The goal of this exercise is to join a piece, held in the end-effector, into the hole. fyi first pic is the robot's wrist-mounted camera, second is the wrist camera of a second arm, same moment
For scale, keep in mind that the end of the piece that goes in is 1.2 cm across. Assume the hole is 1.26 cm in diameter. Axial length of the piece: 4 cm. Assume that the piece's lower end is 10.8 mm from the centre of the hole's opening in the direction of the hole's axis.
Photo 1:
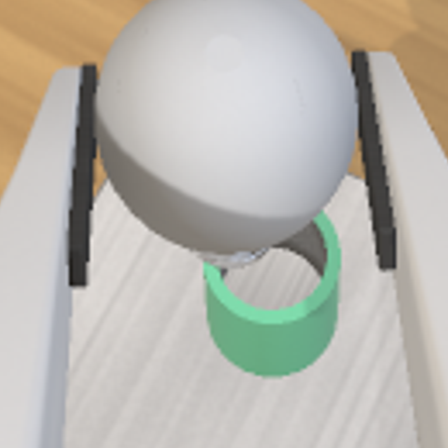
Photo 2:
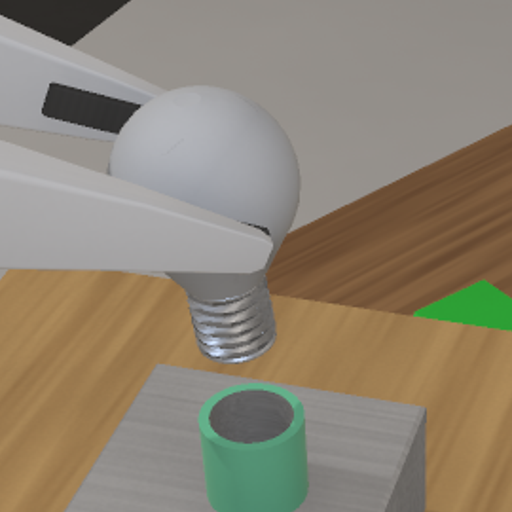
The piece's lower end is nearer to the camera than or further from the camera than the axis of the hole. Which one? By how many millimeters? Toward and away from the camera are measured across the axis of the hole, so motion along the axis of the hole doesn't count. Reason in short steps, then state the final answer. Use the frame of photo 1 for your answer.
Photo 1: bottom at [230, 215], hole at [271, 254]
Photo 2: bottom at [237, 340], hole at [251, 415]
Let g be the gap along the axis, d the offset away from photo 1's camera, and s the offset to the right in photo 1
s ≈ -4.5 mm
In photo 1 it looks 3.9 mm out along the axis: 0.42 g + 0.91 d + 0.02 s = 3.9
In photo 2 it looks 11.2 mm out along the axis: 0.77 g + 0.07 d - 0.63 s = 11.2
Solving: g = 10.9 mm, d = -0.7 mm
Answer: 0.7 mm nearer
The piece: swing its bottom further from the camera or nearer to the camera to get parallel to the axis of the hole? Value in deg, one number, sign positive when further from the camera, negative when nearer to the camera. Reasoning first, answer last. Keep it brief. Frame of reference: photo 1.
If it were straight, the piece would be seen about 26° from end-on
It's seen about 20° from end-on
Its back end leans 26 - 20 = 6° nearer to the camera, so its bottom points further from the camera
Answer: -6
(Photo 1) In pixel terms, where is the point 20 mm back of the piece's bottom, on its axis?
[227, 141]
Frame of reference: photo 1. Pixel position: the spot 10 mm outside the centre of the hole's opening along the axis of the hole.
[271, 213]
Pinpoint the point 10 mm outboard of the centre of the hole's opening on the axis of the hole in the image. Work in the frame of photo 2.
[246, 362]
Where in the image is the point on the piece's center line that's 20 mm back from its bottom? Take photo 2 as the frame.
[213, 227]
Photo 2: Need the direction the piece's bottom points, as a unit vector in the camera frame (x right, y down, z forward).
[0.07, 0.74, 0.66]
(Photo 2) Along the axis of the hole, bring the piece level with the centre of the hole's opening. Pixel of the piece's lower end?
[243, 397]
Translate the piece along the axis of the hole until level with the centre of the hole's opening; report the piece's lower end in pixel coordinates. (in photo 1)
[232, 259]
